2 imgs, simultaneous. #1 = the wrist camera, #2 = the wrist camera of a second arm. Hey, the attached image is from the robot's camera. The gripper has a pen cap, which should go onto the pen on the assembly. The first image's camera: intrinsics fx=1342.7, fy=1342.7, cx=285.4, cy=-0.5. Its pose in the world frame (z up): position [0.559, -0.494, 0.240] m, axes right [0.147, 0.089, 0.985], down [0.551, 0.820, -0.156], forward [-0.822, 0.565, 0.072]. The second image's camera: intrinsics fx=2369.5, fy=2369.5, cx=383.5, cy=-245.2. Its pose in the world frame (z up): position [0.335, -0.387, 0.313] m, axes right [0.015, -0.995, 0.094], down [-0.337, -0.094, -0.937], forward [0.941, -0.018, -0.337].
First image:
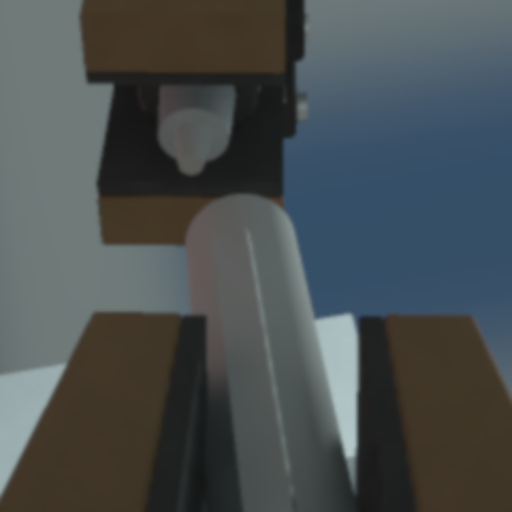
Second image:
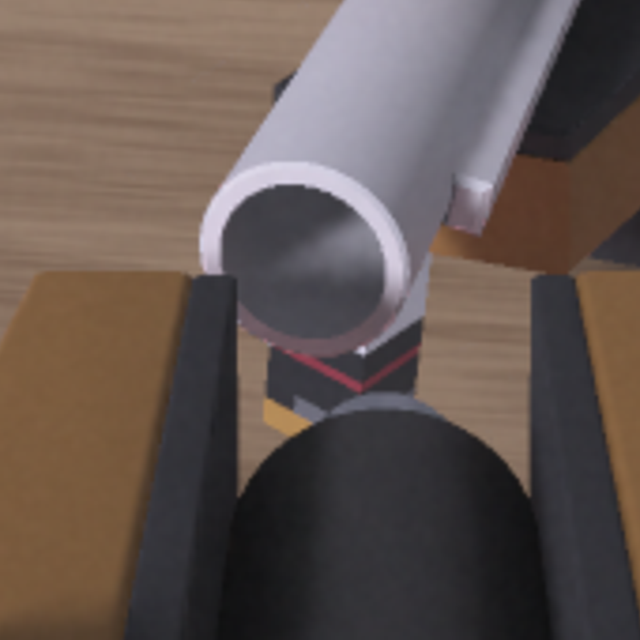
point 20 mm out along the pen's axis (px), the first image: (178, 296)
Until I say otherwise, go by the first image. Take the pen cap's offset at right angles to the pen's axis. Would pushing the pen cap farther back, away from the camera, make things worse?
Yes
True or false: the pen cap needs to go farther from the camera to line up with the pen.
False
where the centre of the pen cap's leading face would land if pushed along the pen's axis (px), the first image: (242, 195)
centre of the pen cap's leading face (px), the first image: (240, 241)
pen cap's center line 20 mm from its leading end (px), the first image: (256, 346)
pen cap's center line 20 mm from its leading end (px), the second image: (388, 107)
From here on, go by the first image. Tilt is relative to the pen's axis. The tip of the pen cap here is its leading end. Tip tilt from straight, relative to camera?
14.6° away from the camera.
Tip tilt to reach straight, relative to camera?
14.6° toward the camera.
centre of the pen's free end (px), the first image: (190, 165)
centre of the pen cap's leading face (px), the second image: (302, 262)
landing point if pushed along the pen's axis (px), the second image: (297, 318)
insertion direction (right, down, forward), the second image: [0.00, 0.19, -0.98]
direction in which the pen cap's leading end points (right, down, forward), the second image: [-0.24, 0.30, -0.92]
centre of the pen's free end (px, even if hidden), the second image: (384, 421)
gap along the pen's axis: 7.4 mm
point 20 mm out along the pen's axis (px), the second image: (384, 269)
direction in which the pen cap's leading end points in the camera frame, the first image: [-0.11, -0.35, 0.93]
